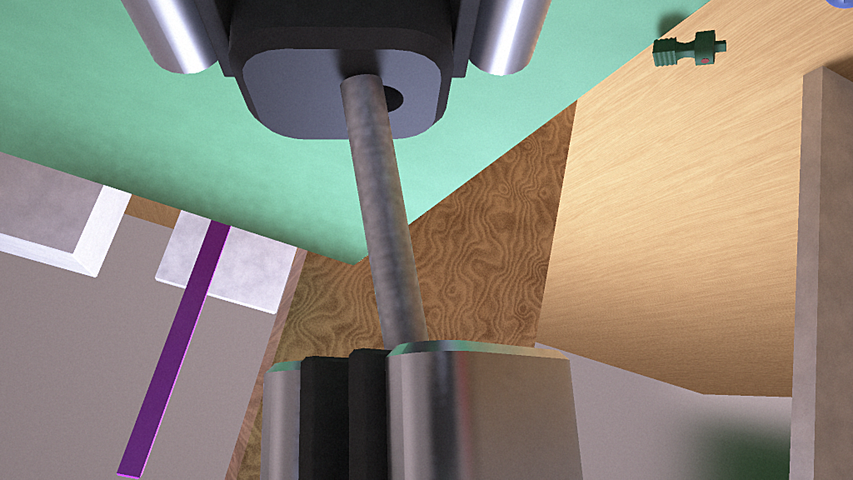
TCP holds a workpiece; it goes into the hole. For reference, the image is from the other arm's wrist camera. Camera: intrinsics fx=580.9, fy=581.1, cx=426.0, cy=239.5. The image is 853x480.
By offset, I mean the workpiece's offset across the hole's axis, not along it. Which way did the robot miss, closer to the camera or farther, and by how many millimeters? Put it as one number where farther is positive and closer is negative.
-4.2 mm

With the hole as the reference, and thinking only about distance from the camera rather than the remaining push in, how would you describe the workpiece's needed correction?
Further from the camera

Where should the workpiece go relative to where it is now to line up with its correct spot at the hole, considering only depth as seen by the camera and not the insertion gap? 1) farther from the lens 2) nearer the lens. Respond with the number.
1

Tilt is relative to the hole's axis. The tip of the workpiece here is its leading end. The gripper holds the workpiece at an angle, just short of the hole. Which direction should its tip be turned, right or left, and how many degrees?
Right, 9 degrees

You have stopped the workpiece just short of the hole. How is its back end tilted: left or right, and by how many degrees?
Right, 9°

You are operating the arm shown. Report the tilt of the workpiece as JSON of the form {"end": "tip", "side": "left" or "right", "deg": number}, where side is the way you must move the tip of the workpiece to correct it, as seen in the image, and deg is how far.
{"end": "tip", "side": "right", "deg": 9}

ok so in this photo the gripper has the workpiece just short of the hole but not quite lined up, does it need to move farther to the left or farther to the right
farther to the right

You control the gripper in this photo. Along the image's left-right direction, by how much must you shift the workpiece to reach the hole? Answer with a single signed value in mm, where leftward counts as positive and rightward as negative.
-1.7 mm

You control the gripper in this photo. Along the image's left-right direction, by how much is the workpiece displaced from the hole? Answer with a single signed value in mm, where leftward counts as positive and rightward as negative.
+1.7 mm

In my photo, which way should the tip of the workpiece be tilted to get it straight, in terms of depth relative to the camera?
Away from the camera

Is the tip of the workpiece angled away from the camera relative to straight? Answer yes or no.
no
